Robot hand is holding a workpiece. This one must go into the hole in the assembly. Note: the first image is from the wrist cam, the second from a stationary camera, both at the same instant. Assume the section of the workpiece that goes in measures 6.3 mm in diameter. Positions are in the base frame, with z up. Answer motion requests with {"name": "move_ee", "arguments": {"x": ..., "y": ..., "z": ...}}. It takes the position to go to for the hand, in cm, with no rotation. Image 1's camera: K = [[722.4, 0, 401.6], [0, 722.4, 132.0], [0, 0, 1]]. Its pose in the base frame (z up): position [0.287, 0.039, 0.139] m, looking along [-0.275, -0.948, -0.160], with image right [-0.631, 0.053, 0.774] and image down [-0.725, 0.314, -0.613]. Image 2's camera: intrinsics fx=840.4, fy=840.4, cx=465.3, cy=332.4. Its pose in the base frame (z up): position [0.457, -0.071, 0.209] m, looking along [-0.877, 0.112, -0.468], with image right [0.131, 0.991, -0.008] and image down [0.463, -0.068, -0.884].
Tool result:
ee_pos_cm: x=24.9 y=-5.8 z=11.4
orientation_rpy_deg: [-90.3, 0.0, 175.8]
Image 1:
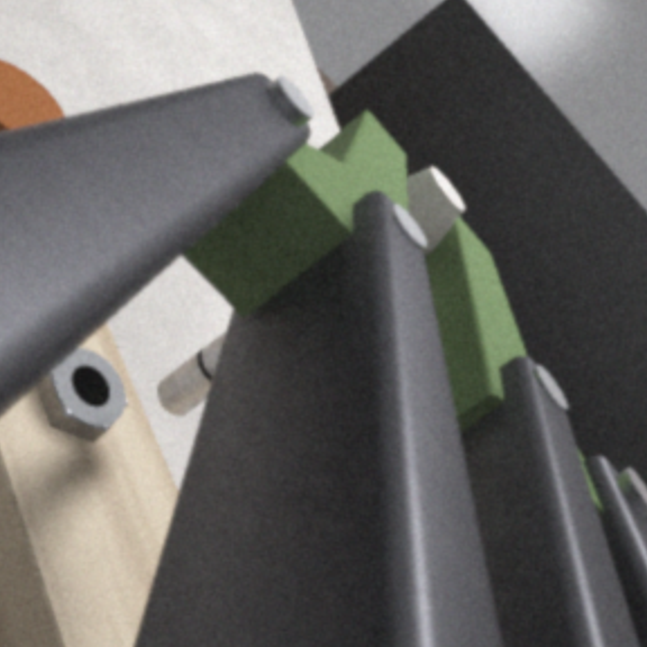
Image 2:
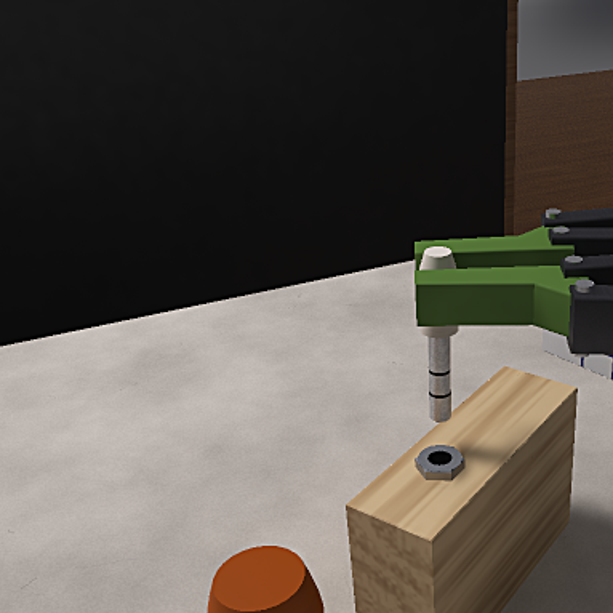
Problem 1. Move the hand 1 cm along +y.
{"name": "move_ee", "arguments": {"x": 24.9, "y": -4.8, "z": 11.4}}
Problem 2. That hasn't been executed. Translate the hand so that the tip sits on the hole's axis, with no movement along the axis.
{"name": "move_ee", "arguments": {"x": 25.8, "y": -5.9, "z": 11.4}}
